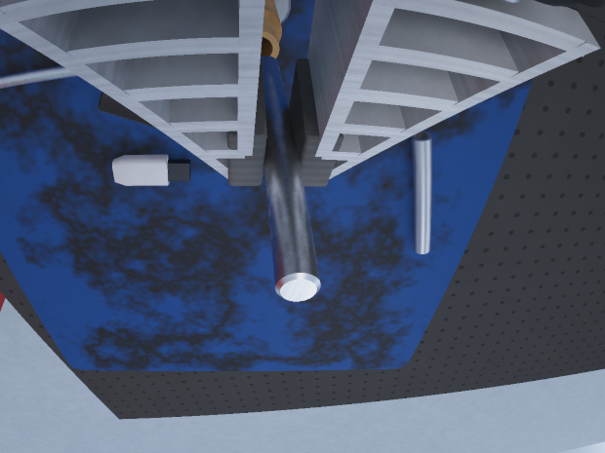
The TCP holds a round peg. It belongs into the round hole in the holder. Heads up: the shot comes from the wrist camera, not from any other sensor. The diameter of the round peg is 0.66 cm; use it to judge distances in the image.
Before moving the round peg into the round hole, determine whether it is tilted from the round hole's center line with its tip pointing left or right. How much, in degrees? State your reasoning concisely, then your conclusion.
Tip at [266, 65]
50 mm back along its center line: [284, 180]
If it were straight, that would be at [277, 168]
The difference has a component of 6.0 px right
At about 5.66 px/mm, that's 6.0 / 5.66 = 1.1 mm
Its rear end leans asin(1.1 / 50) = 1° that way, so its tip points left
Answer: left, 1°

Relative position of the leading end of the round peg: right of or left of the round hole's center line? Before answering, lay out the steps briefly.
Tip at [266, 65], round hole at [259, 48]
Gap along the axis ≈ 10.3 mm
Pushed straight in, it lands at [264, 53]
Its miss has a component of 5.2 px right
Scale that way ≈ 3.57 px/mm
Offset = 5.2 / 3.57 = 1.5 mm
Answer: right

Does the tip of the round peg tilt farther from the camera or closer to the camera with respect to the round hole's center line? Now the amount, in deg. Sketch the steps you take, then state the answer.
If it were straight, the round peg would be seen about 21° from end-on
It's seen about 25° from end-on
Its rear end leans 25 - 21 = 4° farther from the camera, so its tip points closer to the camera
Answer: closer, 4°

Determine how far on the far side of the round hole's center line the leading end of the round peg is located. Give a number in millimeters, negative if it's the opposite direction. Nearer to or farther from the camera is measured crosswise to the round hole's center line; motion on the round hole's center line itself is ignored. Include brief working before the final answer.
Tip at [266, 65], round hole at [259, 48]
Gap along the axis ≈ 10.3 mm
Pushed straight in, it lands at [264, 53]
Its miss has a component of 4.7 px farther from the camera
Scale that way ≈ 3.16 px/mm
Offset = 4.7 / 3.16 = 1.5 mm
Answer: 1.5
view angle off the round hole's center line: 19°
